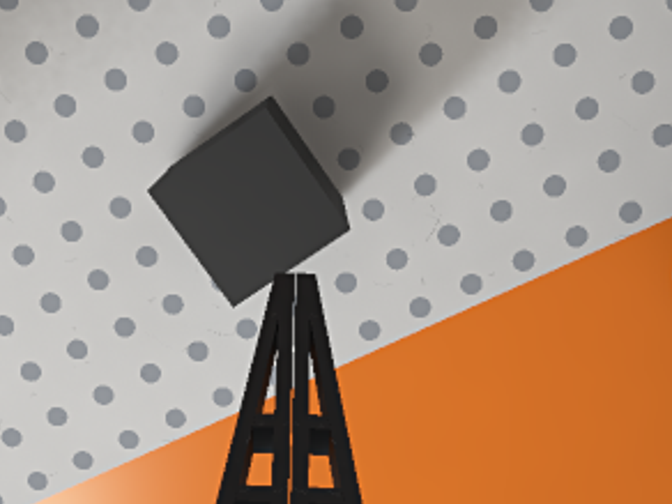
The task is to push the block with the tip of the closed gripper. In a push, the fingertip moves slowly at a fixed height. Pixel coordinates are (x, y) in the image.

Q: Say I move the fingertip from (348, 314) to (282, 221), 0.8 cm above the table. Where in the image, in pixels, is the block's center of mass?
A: (253, 194)

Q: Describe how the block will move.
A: It slides along with almost no turn.
